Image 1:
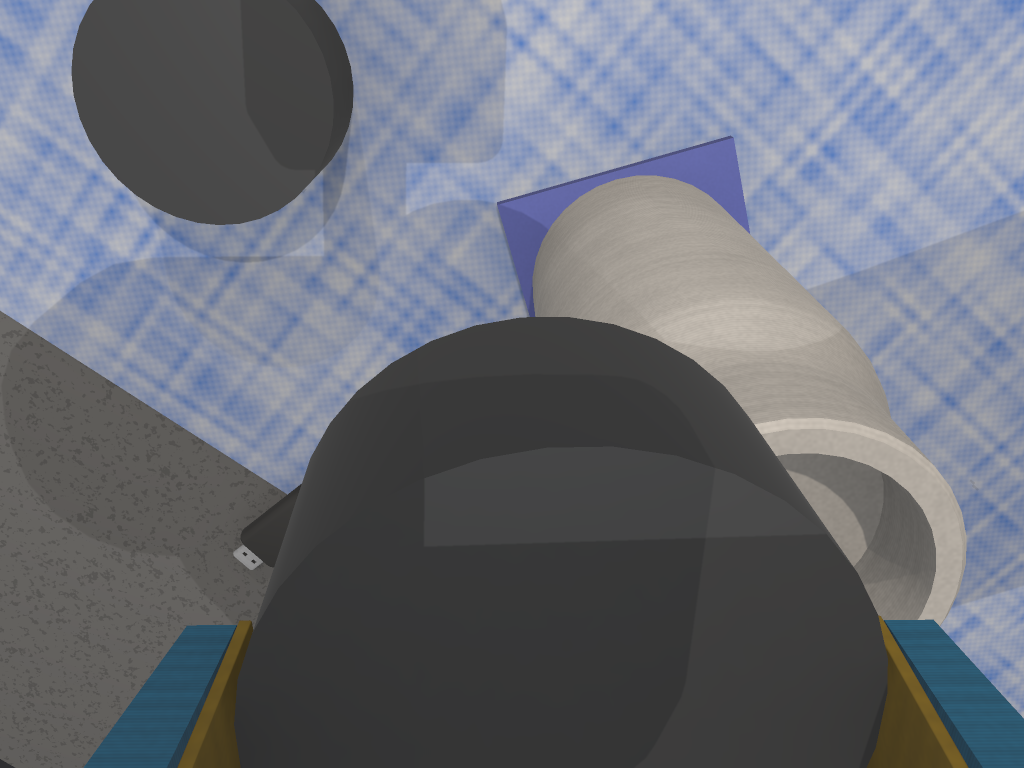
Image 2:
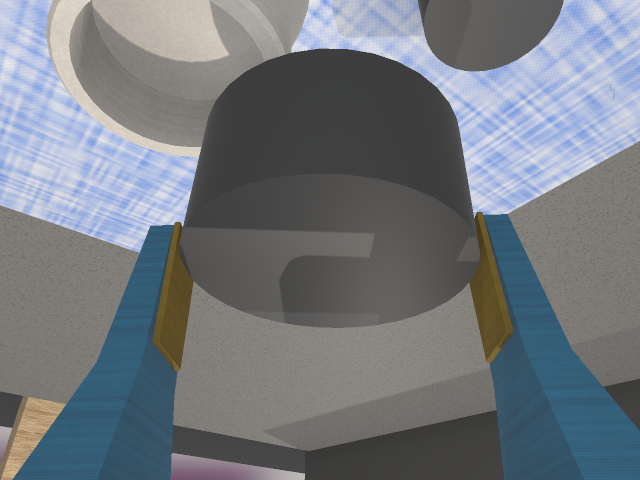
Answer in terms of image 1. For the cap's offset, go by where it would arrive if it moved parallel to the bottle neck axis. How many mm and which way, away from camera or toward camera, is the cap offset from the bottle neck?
23.5 mm toward the camera.

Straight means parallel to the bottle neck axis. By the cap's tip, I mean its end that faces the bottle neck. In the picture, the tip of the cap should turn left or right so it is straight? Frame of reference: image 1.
right

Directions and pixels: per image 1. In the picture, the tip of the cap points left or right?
left

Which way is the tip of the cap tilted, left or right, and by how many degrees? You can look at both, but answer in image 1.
Left, 2 degrees

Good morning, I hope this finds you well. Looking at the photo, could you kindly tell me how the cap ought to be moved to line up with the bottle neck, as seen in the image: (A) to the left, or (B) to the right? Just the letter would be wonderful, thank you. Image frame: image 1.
B
